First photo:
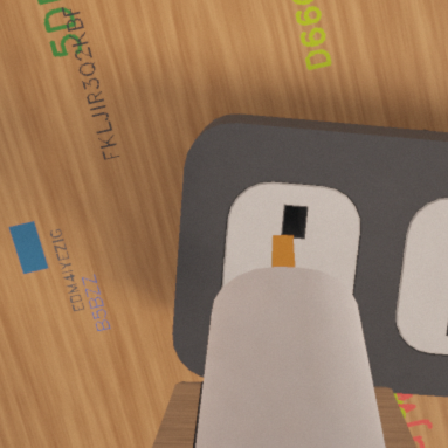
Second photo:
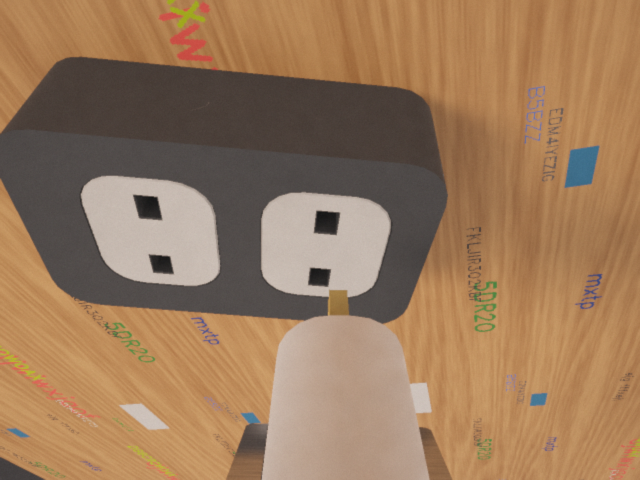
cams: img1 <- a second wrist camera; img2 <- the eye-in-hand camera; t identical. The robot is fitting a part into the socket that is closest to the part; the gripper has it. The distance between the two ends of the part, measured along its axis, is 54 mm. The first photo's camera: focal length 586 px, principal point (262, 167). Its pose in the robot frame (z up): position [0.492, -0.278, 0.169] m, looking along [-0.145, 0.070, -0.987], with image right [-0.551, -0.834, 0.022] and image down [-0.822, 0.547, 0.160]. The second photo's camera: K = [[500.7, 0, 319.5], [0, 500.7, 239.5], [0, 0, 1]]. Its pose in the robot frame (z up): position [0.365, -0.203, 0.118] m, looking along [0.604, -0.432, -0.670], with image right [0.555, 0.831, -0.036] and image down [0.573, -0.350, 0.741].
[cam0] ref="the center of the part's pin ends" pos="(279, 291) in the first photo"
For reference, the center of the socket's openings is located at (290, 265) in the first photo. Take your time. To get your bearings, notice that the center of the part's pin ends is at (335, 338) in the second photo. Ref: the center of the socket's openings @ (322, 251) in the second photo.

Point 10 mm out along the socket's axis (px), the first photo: (293, 279)

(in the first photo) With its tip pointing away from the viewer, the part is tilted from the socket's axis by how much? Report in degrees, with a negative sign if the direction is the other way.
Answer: -19
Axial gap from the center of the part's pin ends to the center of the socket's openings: 24.4 mm
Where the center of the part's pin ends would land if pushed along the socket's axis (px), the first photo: (274, 254)
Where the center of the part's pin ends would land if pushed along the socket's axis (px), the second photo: (336, 259)

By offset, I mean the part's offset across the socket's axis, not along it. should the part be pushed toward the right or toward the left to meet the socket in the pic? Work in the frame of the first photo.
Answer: toward the right

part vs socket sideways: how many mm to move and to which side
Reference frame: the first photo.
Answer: 3.2 mm, right
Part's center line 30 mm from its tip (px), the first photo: (283, 417)

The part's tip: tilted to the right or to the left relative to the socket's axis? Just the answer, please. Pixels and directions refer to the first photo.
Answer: Right

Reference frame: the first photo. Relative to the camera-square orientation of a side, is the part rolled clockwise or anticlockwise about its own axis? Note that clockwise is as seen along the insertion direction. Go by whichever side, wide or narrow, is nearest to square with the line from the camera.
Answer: Clockwise
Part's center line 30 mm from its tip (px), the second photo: (338, 445)
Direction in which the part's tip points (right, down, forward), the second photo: [0.01, -0.48, 0.88]

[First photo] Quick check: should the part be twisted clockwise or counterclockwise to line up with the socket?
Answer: clockwise

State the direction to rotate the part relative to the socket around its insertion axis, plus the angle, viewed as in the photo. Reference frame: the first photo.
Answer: clockwise, 4°
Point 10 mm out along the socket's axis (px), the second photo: (321, 282)

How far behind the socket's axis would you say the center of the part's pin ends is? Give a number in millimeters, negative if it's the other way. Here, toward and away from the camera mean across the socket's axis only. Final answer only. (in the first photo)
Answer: -3.4

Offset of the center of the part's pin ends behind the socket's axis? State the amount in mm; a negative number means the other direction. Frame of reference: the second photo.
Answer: 2.8

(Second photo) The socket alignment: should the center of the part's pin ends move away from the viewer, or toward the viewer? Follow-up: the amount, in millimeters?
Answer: Toward, 2.8 mm
